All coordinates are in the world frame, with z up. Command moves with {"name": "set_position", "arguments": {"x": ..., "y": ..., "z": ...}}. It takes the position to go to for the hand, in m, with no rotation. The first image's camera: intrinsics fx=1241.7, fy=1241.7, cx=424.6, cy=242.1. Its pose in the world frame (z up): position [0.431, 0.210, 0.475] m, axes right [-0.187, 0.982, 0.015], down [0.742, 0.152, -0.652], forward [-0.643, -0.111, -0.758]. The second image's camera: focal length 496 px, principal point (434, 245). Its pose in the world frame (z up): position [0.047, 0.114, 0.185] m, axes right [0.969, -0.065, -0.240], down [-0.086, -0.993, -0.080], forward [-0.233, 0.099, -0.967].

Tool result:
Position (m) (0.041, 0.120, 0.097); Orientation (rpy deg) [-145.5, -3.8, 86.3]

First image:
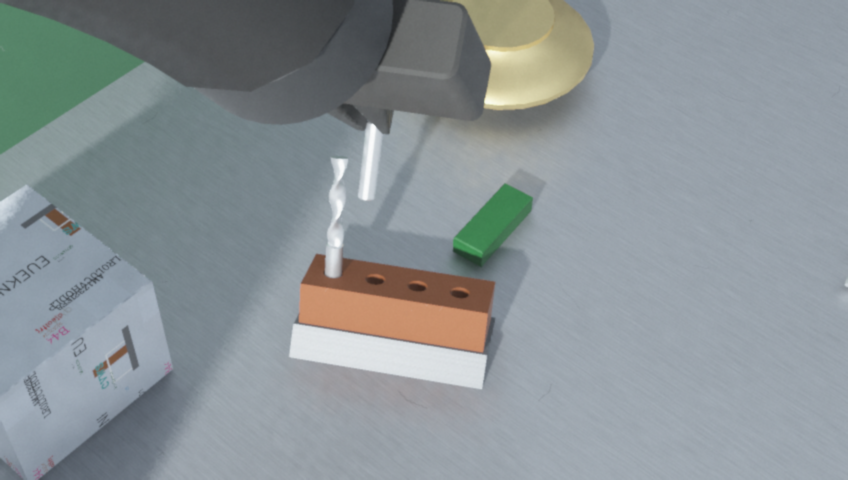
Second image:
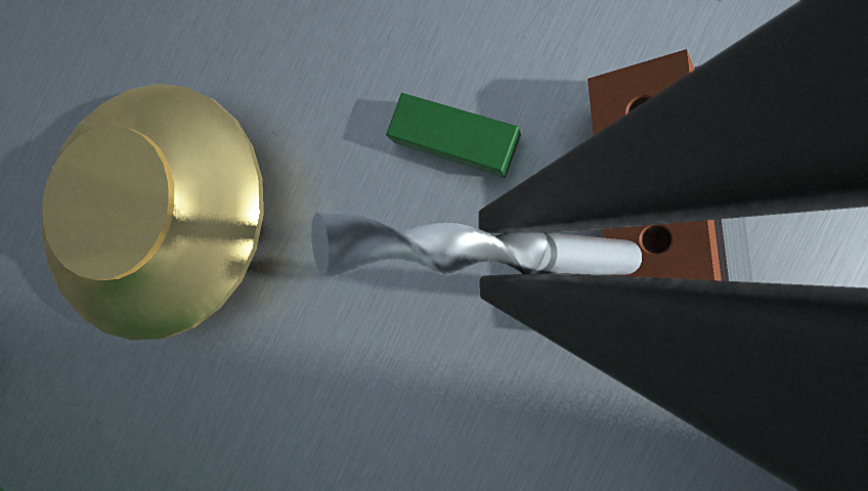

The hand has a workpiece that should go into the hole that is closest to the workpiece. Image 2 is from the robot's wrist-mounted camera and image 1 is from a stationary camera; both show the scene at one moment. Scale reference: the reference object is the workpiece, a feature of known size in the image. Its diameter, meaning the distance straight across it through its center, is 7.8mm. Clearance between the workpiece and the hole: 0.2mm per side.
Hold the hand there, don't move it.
{"name": "set_position", "arguments": {"x": 0.041, "y": 0.120, "z": 0.097}}
